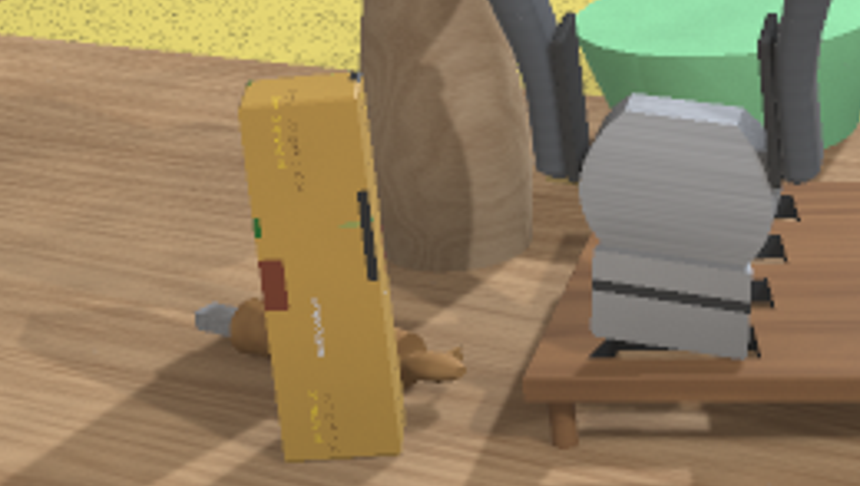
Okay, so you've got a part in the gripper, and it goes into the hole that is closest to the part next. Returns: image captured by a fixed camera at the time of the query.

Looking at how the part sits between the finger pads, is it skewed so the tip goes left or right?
Left
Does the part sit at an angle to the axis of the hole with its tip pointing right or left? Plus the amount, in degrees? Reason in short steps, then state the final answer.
Tip at [674, 330]
30 mm back along its center line: [680, 188]
If it were straight, that would be at [658, 176]
The difference has a component of 20.6 px right
At about 5.58 px/mm, that's 20.6 / 5.58 = 3.7 mm
Its tail end leans asin(3.7 / 30) = 7° that way, so its tip points left
So: Left, 7°
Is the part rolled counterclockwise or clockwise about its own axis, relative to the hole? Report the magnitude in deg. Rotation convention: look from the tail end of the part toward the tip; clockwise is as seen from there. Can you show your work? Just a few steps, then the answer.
Across its tip, its midline runs from [603, 319] to [746, 341]
Matched to the hole, that would run from [603, 320] to [747, 339]
So it's rolled about 3° clockwise
So: Clockwise, 3°
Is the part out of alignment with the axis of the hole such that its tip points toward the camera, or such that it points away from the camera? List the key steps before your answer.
If it were straight, the part would be seen about 68° from end-on
It's seen about 58° from end-on
Its tail end leans 68 - 58 = 10° toward the camera, so its tip points away from the camera
So: Away
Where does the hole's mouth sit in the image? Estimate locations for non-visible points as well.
[678, 342]
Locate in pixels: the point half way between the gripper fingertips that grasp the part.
[678, 169]
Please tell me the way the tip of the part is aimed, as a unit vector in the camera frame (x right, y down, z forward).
[0.04, 0.92, 0.39]
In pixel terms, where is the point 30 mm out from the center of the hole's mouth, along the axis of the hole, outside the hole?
[662, 189]
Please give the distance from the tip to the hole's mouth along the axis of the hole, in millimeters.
3.3 mm
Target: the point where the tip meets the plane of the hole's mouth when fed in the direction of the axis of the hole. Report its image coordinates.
[676, 346]
